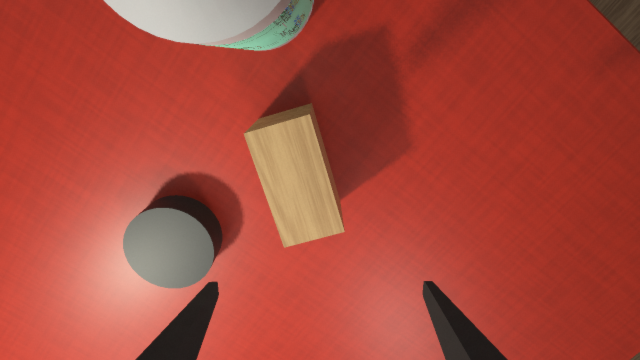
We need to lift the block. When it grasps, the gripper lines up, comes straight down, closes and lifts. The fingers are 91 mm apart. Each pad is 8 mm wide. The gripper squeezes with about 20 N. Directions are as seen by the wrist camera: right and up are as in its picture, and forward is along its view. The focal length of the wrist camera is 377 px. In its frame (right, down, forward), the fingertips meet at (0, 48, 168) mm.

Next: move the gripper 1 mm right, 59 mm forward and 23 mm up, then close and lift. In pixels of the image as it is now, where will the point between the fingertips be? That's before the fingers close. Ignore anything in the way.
(321, 222)

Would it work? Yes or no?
Yes

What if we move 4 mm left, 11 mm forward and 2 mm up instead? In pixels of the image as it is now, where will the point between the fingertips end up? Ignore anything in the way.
(311, 277)

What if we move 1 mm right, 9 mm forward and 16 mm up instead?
(322, 247)

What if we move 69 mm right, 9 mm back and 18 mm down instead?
(484, 337)

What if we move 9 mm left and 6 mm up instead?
(300, 273)

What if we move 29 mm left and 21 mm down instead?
(256, 334)

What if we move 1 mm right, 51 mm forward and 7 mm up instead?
(322, 249)

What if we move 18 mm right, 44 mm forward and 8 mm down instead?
(352, 279)
